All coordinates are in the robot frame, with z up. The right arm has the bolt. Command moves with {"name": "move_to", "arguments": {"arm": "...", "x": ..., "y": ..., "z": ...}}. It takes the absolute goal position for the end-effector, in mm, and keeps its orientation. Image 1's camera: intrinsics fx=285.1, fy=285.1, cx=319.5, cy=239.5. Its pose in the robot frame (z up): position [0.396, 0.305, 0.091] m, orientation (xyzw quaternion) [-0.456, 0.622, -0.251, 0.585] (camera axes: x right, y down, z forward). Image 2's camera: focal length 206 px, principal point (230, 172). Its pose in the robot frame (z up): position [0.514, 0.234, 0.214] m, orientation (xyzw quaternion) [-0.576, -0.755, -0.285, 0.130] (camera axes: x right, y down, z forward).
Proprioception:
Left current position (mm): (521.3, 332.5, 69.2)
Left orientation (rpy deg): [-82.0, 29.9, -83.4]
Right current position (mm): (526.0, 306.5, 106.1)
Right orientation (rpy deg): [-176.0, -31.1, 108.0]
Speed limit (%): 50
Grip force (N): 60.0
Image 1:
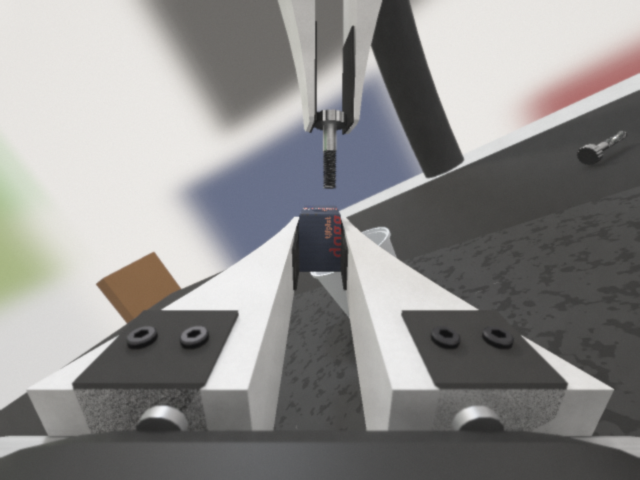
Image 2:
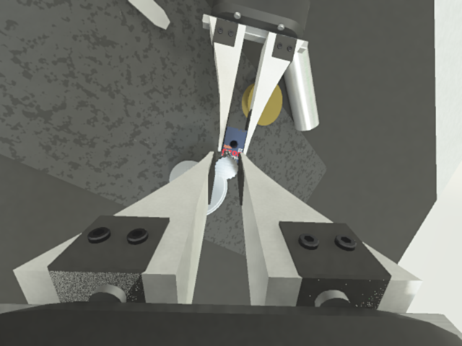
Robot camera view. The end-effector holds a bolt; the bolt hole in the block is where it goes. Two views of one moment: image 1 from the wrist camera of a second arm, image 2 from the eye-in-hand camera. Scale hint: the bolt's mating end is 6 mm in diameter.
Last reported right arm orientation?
[-176.0, -31.1, 108.0]
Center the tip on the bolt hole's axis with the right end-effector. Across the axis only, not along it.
{"name": "move_to", "arguments": {"arm": "right", "x": 518.3, "y": 309.1, "z": 108.2}}
